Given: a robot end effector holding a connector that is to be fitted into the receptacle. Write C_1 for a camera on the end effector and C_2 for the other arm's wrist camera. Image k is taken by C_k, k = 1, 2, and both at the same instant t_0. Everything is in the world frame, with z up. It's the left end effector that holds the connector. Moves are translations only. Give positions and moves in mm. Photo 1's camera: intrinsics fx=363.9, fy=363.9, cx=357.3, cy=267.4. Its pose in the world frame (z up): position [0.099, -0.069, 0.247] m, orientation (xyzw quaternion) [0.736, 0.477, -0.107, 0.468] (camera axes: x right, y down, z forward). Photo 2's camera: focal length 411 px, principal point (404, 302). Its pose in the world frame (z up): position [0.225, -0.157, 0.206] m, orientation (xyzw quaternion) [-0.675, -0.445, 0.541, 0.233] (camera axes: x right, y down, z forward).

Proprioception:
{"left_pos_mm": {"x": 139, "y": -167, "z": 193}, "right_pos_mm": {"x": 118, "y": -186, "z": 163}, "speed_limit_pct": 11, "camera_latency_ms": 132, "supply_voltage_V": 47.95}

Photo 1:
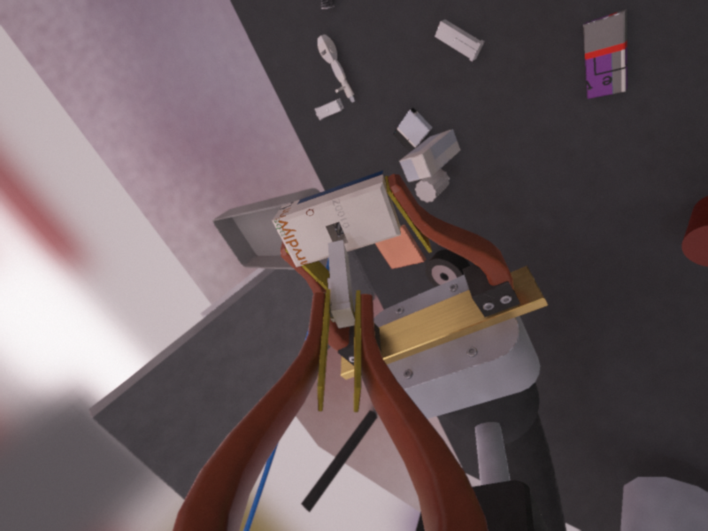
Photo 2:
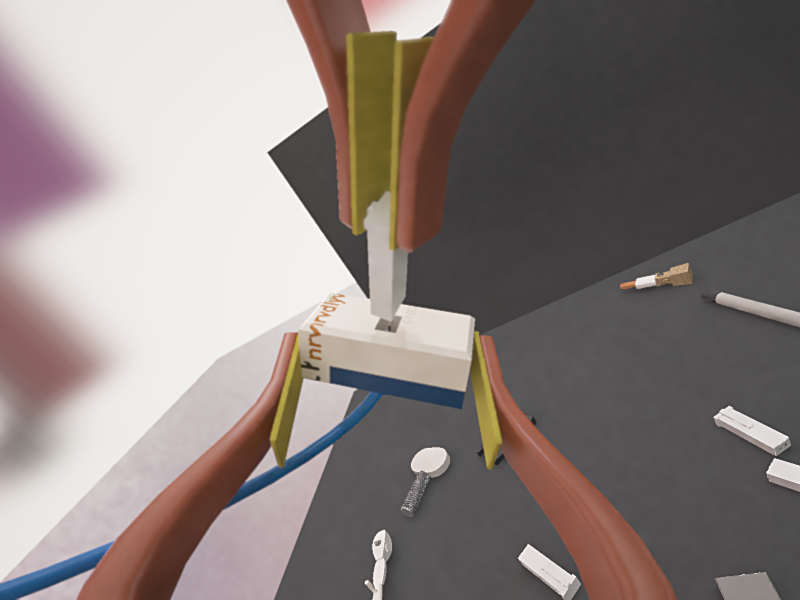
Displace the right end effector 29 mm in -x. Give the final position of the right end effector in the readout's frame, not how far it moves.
{"x": 89, "y": -186, "z": 163}

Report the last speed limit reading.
11%
